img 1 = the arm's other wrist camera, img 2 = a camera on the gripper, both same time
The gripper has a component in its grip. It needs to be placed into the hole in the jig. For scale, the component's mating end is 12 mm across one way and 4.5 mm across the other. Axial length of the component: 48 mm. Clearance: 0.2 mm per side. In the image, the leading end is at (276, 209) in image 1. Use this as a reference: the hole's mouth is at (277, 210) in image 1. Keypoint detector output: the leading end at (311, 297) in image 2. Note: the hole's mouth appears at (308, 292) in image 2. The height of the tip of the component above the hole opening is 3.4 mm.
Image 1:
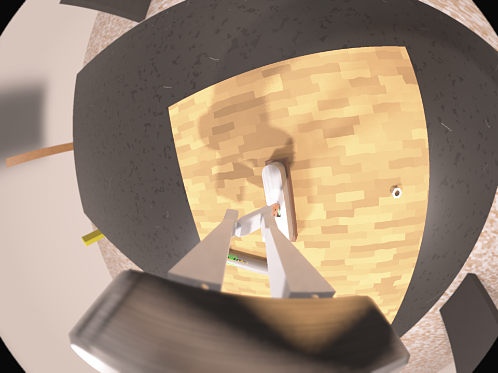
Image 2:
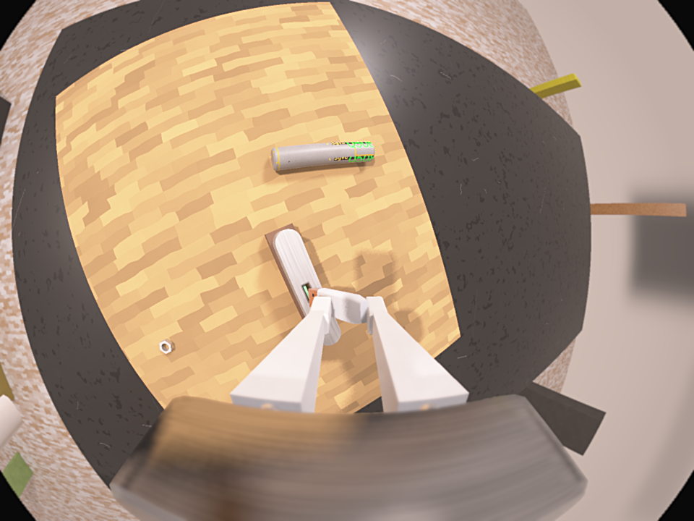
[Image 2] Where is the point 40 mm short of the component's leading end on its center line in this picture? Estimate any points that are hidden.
(353, 308)
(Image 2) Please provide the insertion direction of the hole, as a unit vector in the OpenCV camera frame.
[-0.37, -0.08, 0.92]
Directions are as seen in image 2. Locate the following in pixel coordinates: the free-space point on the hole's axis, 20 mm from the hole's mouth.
(317, 299)
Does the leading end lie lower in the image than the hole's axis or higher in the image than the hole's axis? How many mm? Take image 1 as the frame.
Higher, 3 mm
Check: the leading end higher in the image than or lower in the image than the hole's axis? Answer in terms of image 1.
Higher
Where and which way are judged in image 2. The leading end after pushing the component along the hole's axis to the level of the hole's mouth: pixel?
(310, 296)
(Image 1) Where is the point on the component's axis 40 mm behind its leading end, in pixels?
(245, 225)
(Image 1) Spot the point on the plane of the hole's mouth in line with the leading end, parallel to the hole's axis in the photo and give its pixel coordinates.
(277, 208)
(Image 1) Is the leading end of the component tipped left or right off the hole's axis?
Right
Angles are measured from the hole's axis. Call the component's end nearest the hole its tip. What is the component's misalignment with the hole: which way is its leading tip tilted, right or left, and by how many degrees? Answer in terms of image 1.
Right, 18 degrees
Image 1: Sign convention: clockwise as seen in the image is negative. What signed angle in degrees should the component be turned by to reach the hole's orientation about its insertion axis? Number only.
21
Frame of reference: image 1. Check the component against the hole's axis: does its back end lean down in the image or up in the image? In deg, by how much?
Up, 1°
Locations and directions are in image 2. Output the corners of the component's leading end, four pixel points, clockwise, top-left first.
(308, 288), (314, 287), (315, 305), (309, 307)
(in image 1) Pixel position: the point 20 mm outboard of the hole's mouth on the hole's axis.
(271, 220)
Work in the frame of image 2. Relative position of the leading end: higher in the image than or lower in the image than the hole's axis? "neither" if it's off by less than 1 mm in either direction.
Lower
